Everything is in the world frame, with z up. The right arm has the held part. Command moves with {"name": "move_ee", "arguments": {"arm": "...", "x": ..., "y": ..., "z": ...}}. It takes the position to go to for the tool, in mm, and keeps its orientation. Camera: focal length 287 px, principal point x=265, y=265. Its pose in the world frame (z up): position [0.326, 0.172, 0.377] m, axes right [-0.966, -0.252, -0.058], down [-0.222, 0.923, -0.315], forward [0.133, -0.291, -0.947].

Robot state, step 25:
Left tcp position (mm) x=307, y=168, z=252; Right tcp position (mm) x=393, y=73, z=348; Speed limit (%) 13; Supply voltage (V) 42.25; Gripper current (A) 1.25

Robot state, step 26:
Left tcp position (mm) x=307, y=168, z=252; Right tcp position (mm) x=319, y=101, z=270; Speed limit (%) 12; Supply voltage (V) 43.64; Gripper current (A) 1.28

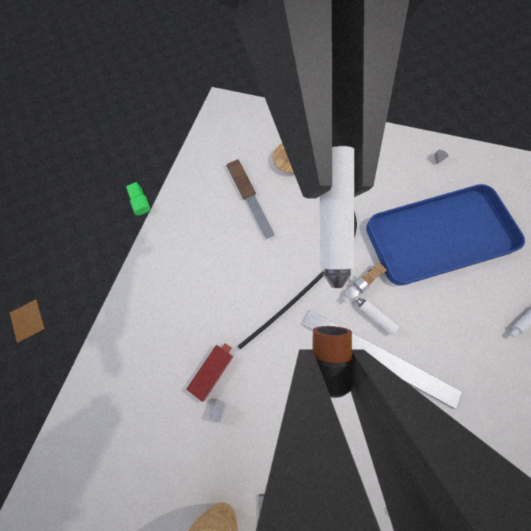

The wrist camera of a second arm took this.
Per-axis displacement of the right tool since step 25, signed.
x=-74, y=28, z=-78
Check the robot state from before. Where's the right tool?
x=319, y=101, z=270
